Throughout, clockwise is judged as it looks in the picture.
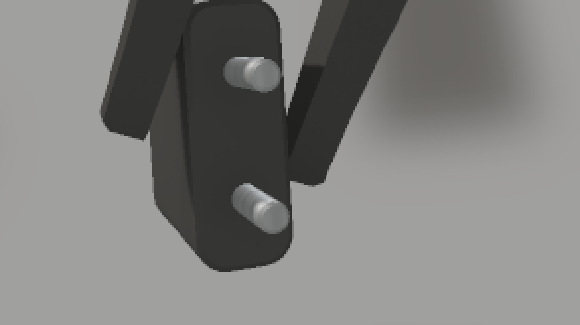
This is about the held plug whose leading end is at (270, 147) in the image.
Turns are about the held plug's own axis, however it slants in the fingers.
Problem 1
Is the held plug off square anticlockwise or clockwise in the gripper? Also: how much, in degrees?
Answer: 21.1° anticlockwise
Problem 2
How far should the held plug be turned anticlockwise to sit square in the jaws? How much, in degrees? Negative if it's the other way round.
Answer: -21.1
